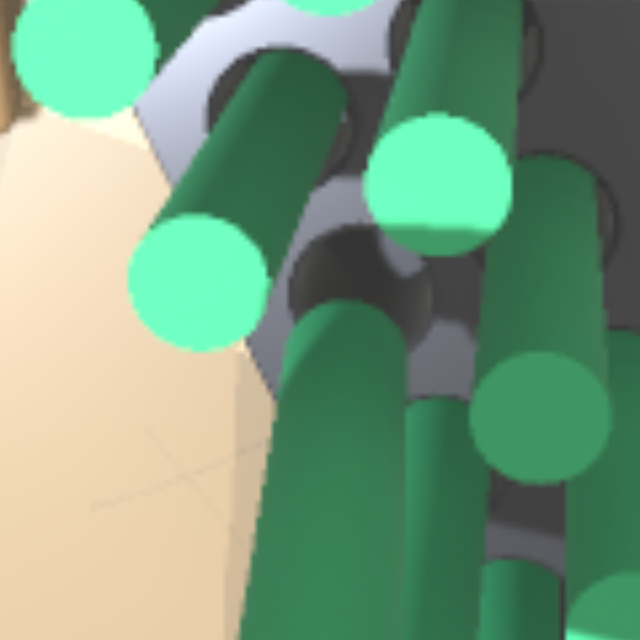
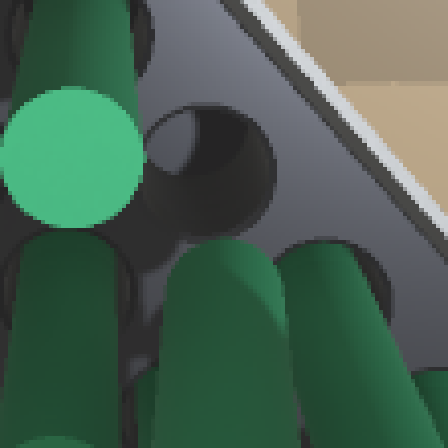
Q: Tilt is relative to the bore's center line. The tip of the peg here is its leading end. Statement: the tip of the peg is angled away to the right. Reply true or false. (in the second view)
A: true

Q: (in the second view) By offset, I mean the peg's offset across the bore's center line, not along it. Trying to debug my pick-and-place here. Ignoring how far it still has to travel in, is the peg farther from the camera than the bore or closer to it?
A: Farther

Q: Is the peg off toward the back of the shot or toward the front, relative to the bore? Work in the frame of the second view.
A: Toward the back

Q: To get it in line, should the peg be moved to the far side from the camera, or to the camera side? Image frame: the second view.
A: To the camera side, 4.3 mm.
